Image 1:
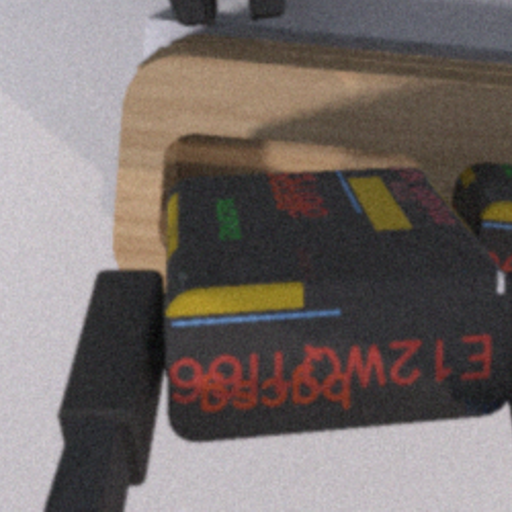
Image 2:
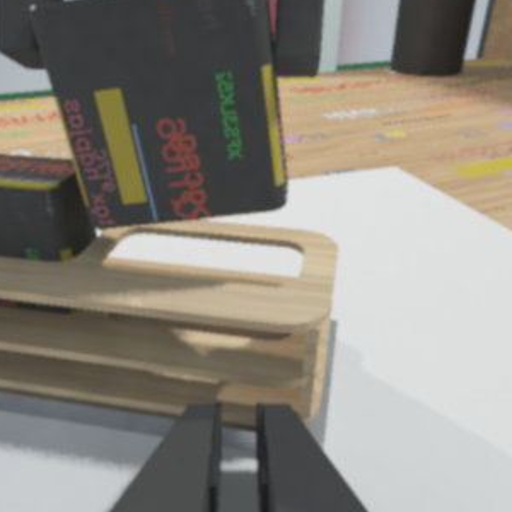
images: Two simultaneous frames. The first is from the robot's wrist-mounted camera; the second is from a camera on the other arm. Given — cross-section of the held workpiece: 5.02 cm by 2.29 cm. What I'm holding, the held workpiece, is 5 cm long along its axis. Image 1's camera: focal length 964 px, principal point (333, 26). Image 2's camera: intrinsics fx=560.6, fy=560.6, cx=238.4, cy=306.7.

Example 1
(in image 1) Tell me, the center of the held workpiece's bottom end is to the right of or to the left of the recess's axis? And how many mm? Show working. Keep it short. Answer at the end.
Leading end at (300, 228), recess at (291, 206)
Gap along the axis ≈ 14.4 mm
Pushed straight in, it lands at (302, 204)
Its miss has a component of 11.1 px right
Scale that way ≈ 4.83 px/mm
Offset = 11.1 / 4.83 = 2.3 mm
=> Right, 2.3 mm
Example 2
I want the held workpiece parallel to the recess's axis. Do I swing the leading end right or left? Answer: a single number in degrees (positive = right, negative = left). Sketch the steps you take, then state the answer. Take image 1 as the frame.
Leading end at (300, 228)
50 mm back along its center line: (345, 356)
If it were straight, that would be at (289, 347)
The difference has a component of 57.0 px right
At about 7.08 px/mm, that's 57.0 / 7.08 = 8.1 mm
Its back end leans asin(8.1 / 50) = 9° that way, so its leading end points left
=> 9
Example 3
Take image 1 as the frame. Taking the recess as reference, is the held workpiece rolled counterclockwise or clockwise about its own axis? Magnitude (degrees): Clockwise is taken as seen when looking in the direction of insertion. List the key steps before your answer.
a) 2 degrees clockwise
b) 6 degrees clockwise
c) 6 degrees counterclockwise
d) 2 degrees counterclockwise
Across its leading end, its midline runs from (171, 235) to (424, 220)
Matched to the recess, that would run from (171, 222) to (423, 233)
So it's rolled about 6° counterclockwise
=> c
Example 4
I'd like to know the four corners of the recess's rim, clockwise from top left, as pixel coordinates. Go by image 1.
(165, 130), (429, 156), (414, 281), (155, 256)
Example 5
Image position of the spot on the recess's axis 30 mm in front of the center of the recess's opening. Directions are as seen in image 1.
(284, 260)
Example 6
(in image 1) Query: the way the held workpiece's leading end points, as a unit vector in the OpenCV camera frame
[-0.16, -0.16, 0.97]
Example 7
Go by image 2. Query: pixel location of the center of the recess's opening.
(203, 254)
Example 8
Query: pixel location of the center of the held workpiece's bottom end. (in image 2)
(192, 205)
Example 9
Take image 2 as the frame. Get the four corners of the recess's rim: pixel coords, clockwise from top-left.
(128, 225), (307, 242), (295, 289), (90, 266)
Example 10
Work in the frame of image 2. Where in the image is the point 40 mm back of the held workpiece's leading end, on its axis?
(159, 38)
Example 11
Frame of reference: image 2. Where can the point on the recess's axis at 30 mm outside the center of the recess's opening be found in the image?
(199, 145)
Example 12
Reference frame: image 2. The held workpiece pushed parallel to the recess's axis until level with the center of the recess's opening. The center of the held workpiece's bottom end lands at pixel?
(194, 254)
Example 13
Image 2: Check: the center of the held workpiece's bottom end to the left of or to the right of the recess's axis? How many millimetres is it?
Left, 2.4 mm
